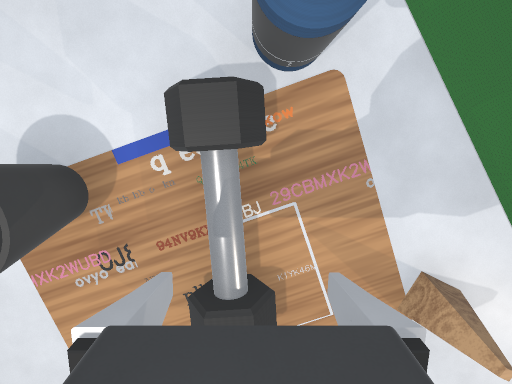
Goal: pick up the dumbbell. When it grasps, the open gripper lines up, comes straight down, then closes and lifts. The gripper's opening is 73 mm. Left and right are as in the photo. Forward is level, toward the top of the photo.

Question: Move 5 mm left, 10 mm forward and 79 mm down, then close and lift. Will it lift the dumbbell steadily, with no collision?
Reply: Yes.

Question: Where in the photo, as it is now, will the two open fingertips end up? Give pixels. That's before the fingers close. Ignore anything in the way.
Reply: [193, 216] and [294, 217]
